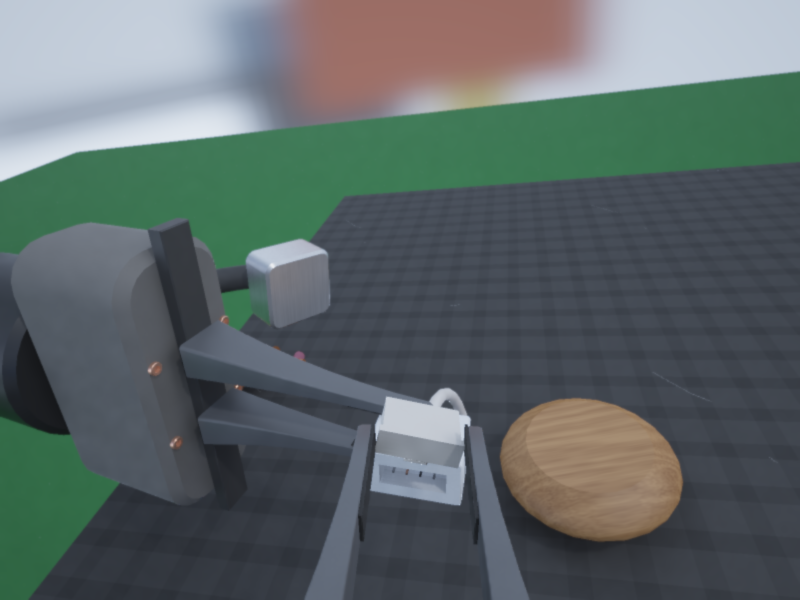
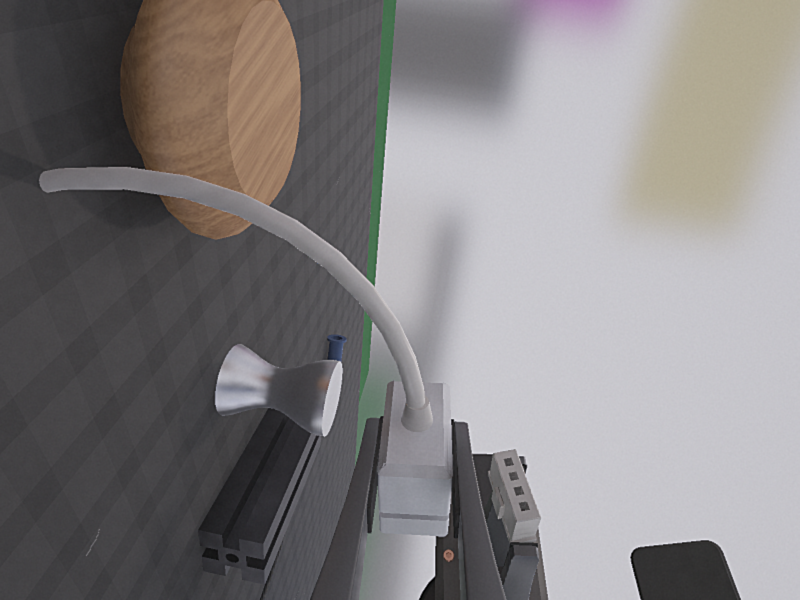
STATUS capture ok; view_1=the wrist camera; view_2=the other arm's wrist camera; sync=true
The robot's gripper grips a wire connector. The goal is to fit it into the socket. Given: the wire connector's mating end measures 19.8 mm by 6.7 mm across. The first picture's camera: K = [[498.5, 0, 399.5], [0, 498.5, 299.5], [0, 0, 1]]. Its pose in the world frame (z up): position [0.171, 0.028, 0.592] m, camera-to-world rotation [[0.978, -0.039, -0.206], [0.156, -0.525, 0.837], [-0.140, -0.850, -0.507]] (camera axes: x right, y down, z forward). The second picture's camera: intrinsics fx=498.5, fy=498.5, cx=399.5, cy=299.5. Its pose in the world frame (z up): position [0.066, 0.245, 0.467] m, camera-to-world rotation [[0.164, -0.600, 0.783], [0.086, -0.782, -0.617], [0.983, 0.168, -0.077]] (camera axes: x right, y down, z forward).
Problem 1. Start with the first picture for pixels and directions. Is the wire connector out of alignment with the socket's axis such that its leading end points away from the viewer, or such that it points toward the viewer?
Away
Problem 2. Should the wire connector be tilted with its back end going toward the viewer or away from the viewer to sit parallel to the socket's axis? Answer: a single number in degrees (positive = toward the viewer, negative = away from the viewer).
-4
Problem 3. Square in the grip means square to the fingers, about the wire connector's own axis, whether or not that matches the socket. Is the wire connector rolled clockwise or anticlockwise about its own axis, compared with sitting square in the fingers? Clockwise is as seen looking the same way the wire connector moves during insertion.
Clockwise
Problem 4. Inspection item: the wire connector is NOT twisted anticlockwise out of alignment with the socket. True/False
True
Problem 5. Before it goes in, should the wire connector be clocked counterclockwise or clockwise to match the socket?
counterclockwise
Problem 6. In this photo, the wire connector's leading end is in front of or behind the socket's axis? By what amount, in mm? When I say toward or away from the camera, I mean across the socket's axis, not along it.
In front, 27 mm
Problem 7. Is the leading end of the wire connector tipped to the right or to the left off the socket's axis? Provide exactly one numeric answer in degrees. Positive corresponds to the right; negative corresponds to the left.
-10
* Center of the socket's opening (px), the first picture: (412, 478)
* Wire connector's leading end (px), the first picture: (419, 413)
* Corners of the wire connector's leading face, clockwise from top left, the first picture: (386, 395), (458, 410), (452, 429), (381, 415)
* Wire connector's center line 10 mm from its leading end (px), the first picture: (419, 437)
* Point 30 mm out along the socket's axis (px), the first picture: (387, 569)
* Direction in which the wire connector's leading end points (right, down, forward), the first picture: [0.05, -0.41, 0.91]
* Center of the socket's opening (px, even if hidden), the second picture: (415, 482)
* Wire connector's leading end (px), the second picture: (516, 483)
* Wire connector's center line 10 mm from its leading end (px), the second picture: (512, 499)
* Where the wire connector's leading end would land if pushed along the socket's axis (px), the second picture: (517, 478)
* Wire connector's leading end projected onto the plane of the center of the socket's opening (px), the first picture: (421, 408)
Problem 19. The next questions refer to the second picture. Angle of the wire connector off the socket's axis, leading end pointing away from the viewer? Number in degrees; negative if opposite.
-11
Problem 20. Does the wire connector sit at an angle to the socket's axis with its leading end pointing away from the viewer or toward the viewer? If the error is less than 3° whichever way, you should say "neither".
Toward
